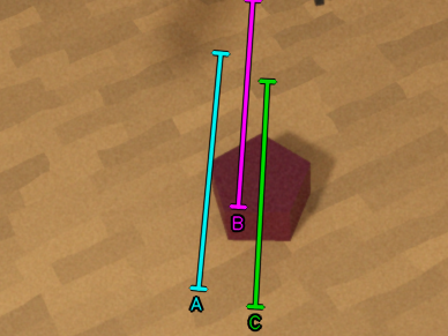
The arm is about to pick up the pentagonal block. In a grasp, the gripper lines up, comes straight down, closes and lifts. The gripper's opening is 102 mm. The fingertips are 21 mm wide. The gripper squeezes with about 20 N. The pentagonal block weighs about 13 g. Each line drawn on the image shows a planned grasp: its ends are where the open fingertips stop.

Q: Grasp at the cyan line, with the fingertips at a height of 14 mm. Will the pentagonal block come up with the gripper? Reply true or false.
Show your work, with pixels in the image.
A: Open fingertips: (198, 288) and (220, 53)
Way in: clear.
The fingers overlap it by 4 mm from their tips.
Width at the pads: 25 mm
Once gripped, the pads press on it about 20° from head-on.
Weight: about 13 g
Center of mass: (260, 190), 12 mm horizontally from the middle of where it's gripped
The pads can hold that.
Answer: true
